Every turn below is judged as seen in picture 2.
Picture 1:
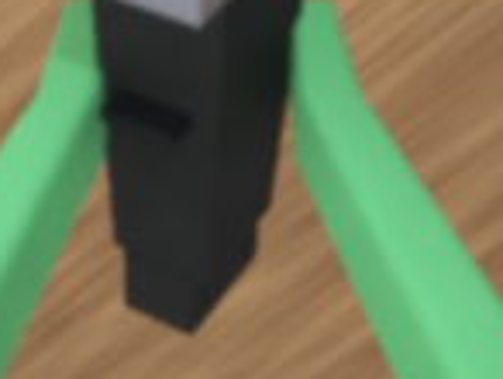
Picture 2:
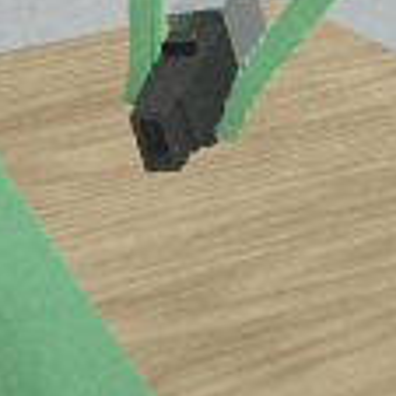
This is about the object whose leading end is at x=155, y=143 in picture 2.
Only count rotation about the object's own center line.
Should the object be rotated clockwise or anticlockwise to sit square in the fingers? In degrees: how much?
30° clockwise
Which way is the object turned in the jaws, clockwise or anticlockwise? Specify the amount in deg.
30° anticlockwise
